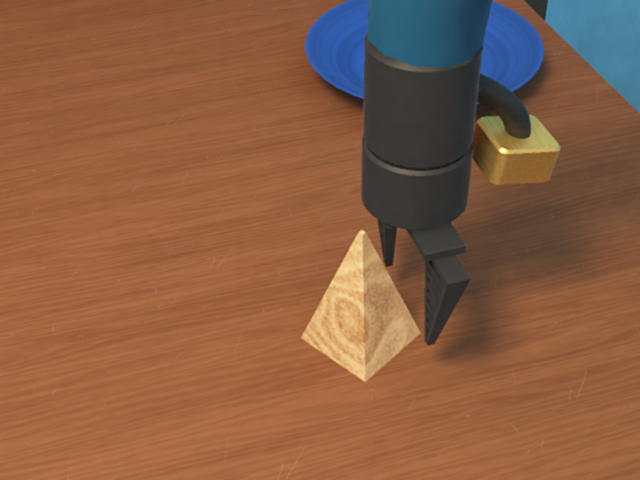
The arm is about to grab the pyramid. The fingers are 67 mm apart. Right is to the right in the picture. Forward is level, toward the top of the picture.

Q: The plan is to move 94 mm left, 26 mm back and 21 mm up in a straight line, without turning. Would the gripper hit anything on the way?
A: No.
